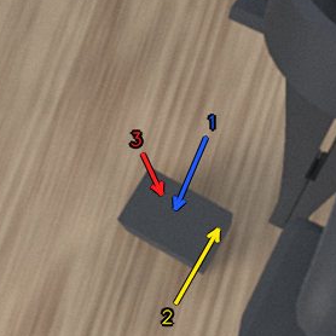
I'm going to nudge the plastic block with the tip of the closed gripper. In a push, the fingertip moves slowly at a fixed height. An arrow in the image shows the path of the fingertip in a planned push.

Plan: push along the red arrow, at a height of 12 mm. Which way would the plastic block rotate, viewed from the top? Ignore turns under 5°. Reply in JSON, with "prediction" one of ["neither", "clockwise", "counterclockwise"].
{"prediction": "neither"}
